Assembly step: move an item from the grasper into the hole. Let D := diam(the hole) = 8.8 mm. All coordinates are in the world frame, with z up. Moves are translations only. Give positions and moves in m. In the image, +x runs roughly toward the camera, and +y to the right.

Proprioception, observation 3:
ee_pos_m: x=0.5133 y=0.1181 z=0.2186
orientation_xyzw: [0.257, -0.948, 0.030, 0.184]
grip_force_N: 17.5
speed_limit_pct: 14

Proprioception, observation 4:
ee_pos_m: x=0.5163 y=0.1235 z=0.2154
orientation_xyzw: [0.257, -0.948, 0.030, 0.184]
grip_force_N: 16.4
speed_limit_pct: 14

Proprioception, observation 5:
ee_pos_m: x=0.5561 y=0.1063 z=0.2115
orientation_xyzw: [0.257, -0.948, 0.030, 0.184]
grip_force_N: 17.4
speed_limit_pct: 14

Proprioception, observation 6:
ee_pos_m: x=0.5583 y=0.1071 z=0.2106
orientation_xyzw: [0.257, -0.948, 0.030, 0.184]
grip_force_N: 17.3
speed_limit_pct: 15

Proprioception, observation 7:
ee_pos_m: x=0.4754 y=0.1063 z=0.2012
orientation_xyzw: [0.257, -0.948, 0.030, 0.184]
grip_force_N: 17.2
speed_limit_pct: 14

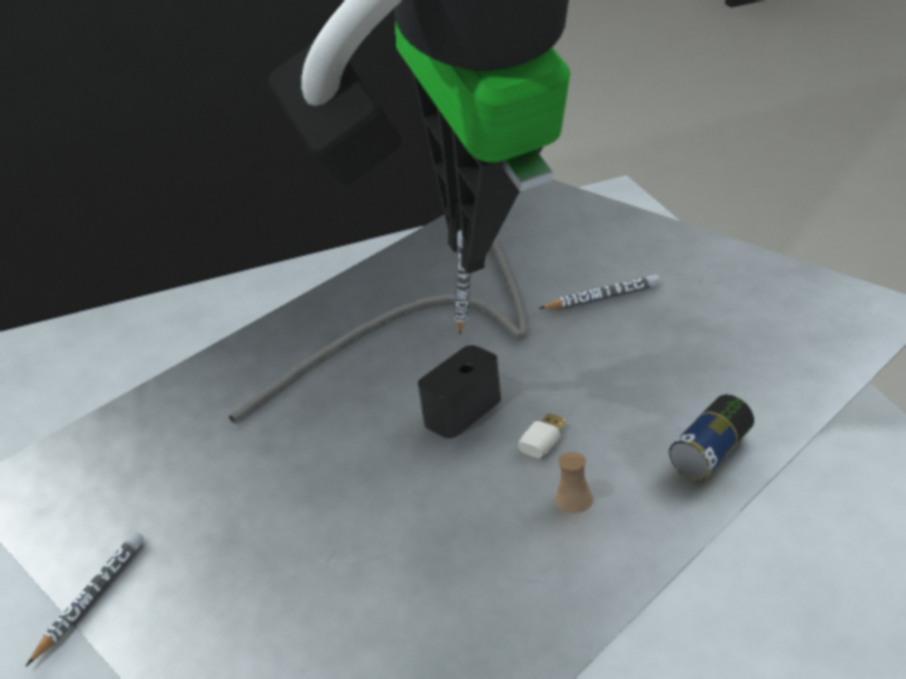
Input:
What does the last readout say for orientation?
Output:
[0.257, -0.948, 0.030, 0.184]

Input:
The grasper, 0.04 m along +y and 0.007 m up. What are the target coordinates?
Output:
x=0.4754 y=0.1463 z=0.2082

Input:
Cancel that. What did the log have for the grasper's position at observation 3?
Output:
x=0.5133 y=0.1181 z=0.2186
